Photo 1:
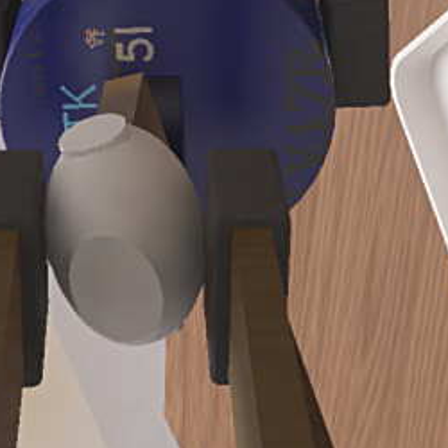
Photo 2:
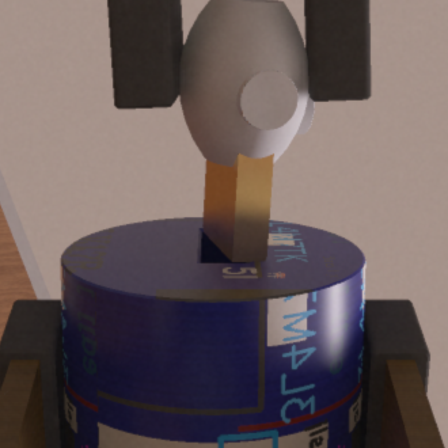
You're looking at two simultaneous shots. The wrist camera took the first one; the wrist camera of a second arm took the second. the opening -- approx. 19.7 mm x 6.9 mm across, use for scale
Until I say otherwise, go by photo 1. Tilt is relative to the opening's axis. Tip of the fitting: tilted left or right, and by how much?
Right by 3°
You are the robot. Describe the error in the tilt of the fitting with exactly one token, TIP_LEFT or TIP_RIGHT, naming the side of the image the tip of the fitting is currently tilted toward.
TIP_RIGHT
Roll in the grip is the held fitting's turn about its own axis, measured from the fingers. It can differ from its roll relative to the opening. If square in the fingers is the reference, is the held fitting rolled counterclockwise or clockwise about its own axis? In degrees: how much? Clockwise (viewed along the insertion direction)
counterclockwise, 18°
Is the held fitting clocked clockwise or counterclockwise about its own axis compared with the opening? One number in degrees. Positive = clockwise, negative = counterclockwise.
-14
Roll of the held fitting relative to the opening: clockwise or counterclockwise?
counterclockwise
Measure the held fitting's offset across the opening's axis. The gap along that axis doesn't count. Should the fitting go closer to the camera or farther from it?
Farther
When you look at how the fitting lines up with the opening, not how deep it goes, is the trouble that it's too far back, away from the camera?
No
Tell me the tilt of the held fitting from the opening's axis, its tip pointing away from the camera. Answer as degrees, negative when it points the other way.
-1
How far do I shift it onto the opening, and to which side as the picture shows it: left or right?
1.8 mm to the right
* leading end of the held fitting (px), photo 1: [144, 131]
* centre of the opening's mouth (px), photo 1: [157, 143]
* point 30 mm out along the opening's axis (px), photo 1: [150, 265]
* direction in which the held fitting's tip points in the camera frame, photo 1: [0.07, -0.38, 0.92]
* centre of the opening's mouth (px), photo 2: [222, 244]
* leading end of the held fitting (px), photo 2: [233, 246]
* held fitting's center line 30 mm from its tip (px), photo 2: [244, 50]
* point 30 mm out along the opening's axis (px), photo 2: [223, 51]
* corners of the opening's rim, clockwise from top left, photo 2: [201, 228], [243, 228], [246, 262], [200, 262]
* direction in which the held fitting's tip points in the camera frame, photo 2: [-0.05, 0.98, 0.21]
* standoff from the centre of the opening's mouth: 0.4 mm
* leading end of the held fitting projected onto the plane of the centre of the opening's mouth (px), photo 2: [233, 248]
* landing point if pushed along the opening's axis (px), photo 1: [145, 130]
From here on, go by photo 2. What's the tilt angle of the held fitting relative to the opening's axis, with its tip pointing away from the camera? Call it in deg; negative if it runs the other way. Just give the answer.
0
